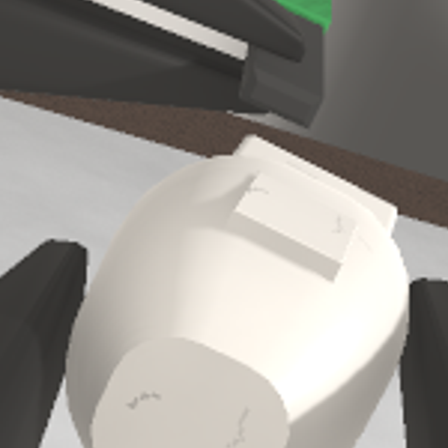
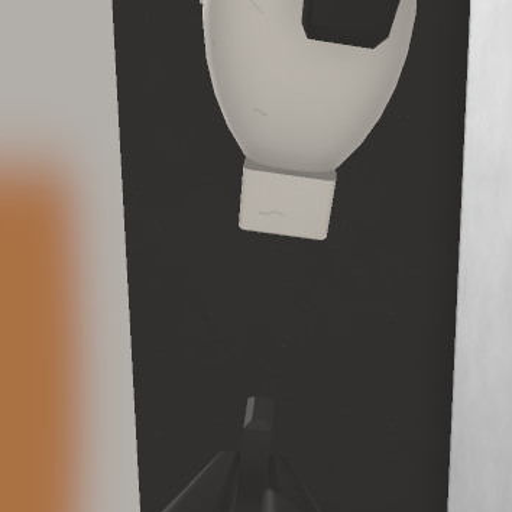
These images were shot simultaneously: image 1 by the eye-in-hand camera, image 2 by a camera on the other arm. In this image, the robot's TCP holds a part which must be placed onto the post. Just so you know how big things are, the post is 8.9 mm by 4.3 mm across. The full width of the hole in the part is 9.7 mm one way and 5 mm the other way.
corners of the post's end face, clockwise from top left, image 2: (254, 396), (268, 398), (265, 420), (251, 419)
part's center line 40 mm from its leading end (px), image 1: (195, 419)
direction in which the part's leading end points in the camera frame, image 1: [0.09, -0.24, 0.97]
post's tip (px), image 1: (280, 101)
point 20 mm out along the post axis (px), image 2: (274, 287)
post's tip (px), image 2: (260, 408)
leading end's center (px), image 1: (299, 220)
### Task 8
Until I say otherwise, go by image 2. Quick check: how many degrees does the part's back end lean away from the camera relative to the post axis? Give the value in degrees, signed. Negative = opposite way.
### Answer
-10
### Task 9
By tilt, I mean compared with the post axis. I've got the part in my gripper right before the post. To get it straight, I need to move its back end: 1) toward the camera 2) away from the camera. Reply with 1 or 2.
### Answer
2
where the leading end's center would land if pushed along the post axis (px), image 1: (303, 112)
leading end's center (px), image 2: (285, 209)
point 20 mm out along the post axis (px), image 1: (275, 165)
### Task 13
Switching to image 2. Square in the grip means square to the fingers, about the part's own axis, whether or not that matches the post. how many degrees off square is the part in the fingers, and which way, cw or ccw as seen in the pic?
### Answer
18° cw
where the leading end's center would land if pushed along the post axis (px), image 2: (262, 398)
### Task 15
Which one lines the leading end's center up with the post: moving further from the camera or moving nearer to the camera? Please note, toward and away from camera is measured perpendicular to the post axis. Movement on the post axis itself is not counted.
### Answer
nearer
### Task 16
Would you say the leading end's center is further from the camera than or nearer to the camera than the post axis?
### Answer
further
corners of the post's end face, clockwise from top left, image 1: (257, 81), (311, 105), (303, 121), (250, 97)
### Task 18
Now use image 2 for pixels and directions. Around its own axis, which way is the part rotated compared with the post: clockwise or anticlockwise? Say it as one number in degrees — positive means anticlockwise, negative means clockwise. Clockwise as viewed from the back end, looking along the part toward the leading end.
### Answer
0
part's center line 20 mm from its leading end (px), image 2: (303, 54)
